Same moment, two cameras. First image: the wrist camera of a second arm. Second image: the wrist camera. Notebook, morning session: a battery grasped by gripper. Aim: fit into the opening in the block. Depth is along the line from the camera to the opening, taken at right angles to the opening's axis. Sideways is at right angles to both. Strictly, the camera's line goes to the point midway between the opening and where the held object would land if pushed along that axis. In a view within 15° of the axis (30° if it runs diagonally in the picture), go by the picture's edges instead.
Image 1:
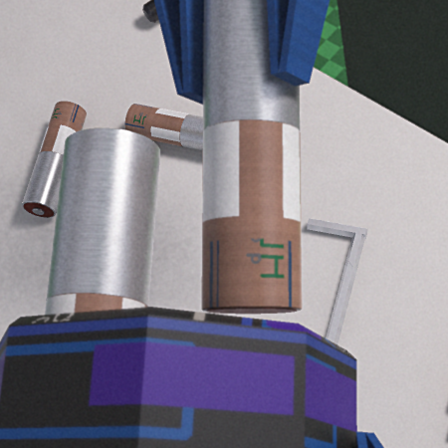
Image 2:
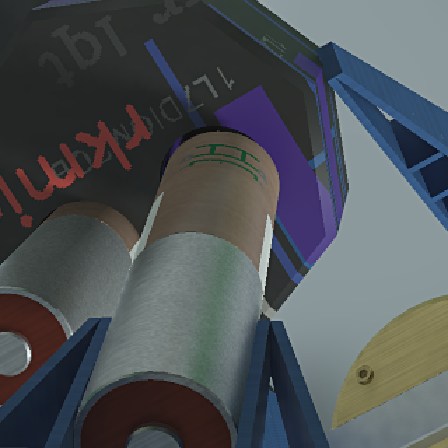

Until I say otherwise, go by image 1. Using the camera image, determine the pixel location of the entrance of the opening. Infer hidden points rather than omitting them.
(236, 341)
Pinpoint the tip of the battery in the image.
(251, 311)
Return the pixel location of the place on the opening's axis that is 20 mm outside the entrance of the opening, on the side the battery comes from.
(241, 235)
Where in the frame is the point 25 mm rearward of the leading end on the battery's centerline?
(251, 177)
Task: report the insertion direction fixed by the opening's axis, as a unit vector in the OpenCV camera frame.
[-0.03, 0.94, -0.33]
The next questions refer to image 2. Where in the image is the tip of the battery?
(221, 183)
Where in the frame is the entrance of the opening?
(216, 182)
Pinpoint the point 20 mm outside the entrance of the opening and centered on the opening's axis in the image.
(192, 221)
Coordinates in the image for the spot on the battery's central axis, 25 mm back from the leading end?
(202, 261)
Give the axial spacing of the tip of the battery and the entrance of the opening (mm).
5.7
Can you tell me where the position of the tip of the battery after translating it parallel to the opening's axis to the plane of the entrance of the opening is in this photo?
(228, 173)
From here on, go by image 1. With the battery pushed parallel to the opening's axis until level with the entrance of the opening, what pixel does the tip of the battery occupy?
(250, 342)
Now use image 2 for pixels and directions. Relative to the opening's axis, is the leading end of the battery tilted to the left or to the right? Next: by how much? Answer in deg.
8 degrees left
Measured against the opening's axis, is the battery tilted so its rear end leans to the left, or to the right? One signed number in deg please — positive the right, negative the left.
8
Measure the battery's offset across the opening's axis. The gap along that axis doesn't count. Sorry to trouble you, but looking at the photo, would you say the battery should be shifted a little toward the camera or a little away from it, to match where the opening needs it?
away
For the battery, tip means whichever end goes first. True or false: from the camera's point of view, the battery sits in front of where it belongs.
True
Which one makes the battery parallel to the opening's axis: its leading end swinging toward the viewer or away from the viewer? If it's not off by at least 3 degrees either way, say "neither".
away
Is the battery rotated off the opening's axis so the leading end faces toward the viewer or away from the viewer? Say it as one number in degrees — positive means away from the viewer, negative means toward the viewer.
-6
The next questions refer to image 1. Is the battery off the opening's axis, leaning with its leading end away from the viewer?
yes
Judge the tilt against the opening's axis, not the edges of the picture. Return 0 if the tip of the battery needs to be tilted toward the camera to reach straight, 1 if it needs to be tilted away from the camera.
0
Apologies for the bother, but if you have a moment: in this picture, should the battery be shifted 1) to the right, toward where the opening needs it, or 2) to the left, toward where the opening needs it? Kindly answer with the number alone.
2
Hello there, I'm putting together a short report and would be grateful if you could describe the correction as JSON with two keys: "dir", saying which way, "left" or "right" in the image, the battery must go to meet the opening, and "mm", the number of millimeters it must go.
{"dir": "left", "mm": 2.5}
